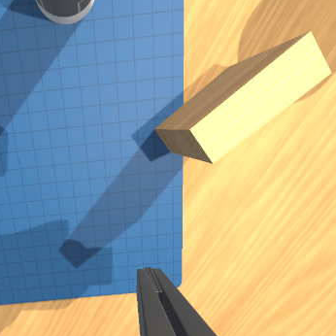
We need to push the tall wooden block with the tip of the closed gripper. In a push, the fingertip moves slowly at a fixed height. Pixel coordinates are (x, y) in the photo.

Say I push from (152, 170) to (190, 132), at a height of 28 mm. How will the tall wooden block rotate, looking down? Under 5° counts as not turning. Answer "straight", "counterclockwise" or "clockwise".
straight
